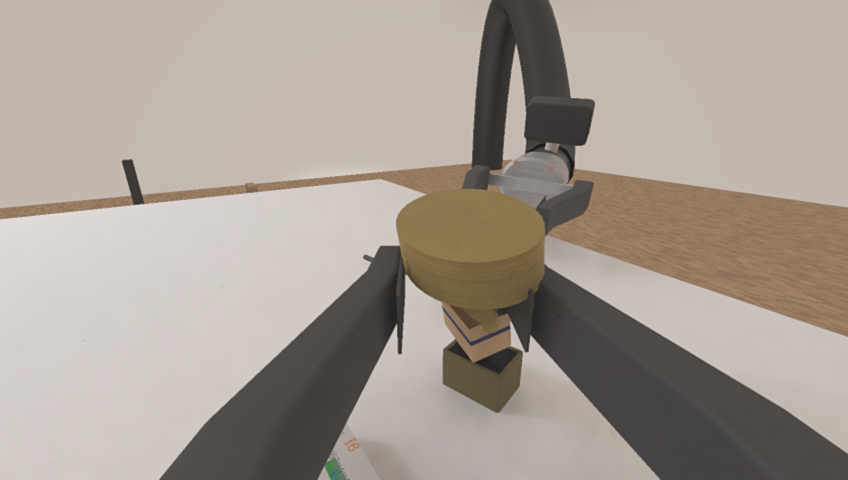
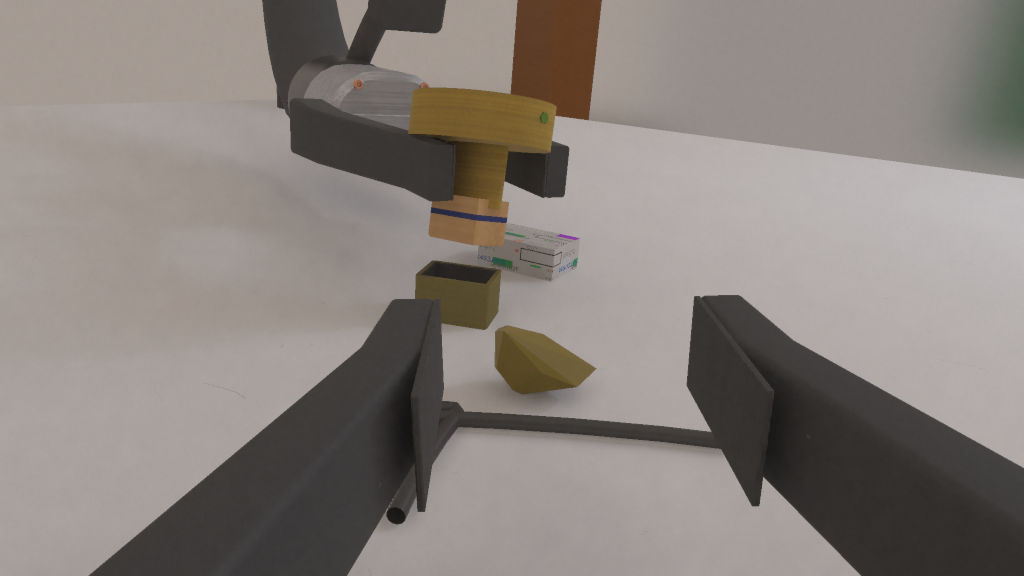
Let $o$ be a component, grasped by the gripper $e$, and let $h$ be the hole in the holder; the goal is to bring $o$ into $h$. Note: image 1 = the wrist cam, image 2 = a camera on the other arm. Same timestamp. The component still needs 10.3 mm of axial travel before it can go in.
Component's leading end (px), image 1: (476, 336)
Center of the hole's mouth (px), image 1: (482, 350)
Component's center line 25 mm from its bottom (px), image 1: (471, 284)
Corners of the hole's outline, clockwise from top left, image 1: (448, 349), (469, 331), (517, 352), (498, 373)
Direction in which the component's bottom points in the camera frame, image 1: [0.14, 0.87, 0.47]
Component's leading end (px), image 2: (465, 241)
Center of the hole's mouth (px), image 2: (459, 272)
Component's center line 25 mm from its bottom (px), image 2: (473, 174)
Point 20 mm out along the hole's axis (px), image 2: (462, 219)
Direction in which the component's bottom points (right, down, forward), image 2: [-0.13, 0.98, 0.13]
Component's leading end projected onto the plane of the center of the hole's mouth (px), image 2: (463, 268)
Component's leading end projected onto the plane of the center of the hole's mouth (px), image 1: (475, 357)
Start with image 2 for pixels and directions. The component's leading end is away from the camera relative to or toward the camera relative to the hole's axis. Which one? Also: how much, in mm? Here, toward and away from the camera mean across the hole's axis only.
Away, 6 mm
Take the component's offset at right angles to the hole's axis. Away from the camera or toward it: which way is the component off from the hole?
away
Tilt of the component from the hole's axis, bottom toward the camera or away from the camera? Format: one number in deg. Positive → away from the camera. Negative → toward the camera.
-11.2
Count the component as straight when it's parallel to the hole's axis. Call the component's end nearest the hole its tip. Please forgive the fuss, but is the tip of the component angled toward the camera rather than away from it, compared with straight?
Yes
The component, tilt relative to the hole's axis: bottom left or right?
Left
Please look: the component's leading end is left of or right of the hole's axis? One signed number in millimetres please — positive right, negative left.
2
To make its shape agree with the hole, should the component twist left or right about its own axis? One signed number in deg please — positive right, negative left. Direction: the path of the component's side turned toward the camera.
29.3
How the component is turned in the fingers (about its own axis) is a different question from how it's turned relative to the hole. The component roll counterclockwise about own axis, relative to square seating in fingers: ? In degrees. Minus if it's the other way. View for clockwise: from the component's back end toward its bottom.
21.6
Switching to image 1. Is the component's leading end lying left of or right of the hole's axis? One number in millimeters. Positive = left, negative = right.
3
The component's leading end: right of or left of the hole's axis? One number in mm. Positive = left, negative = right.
3
